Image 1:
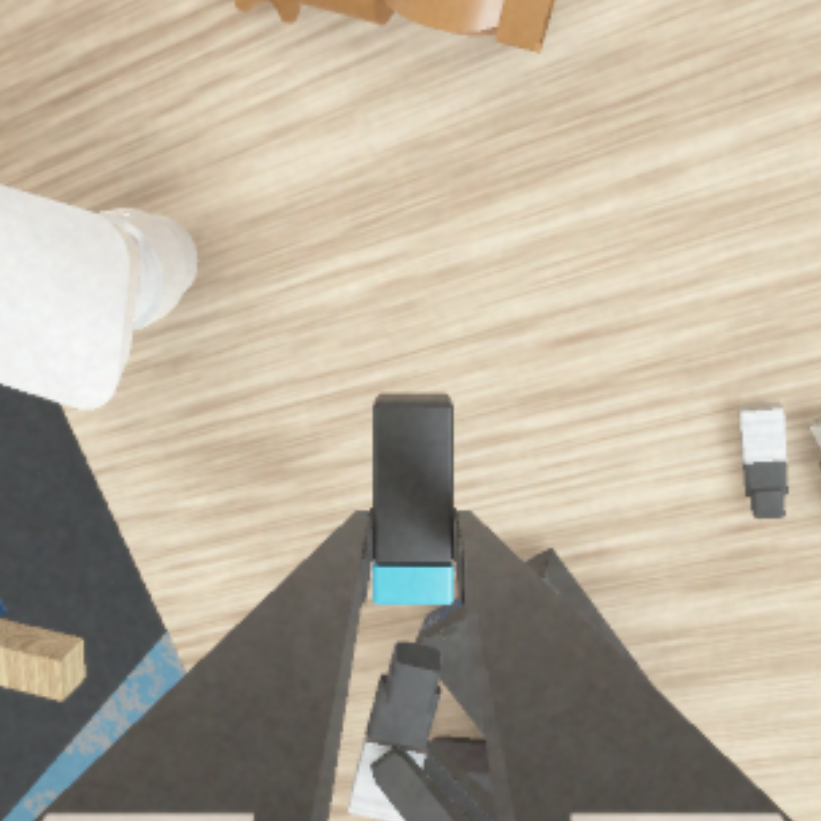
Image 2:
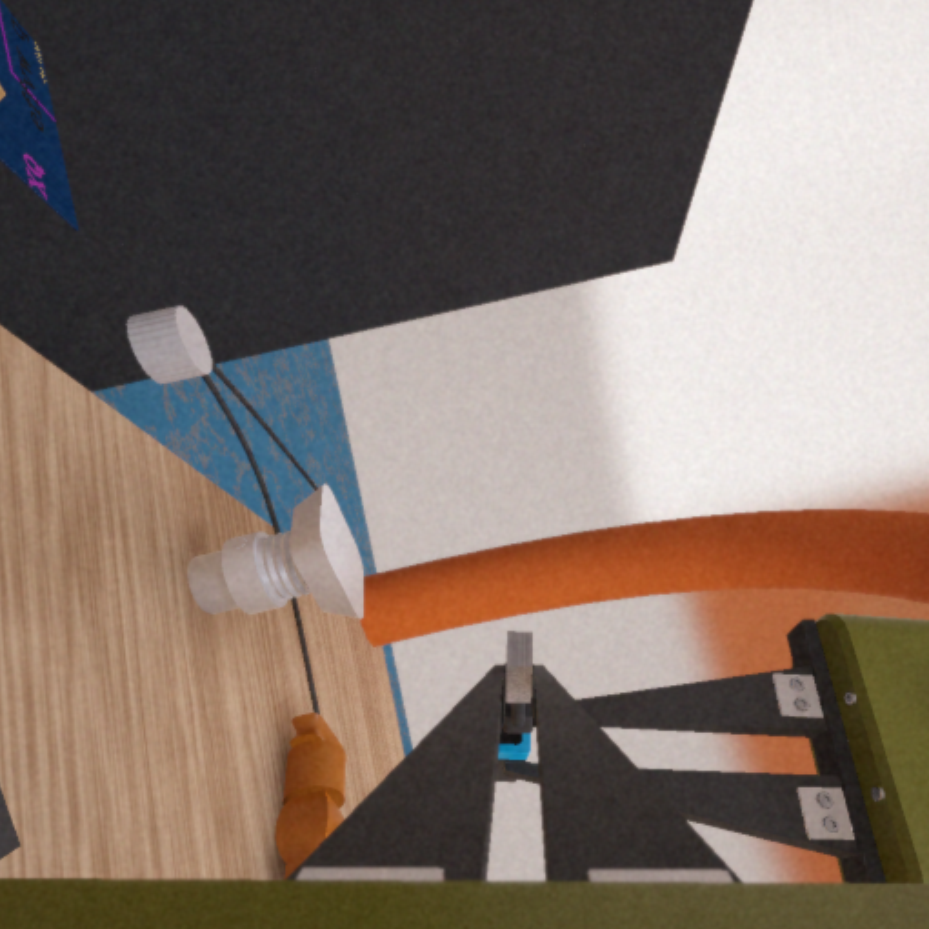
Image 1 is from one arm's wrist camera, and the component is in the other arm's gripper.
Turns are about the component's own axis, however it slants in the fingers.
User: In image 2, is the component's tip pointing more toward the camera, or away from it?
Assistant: away
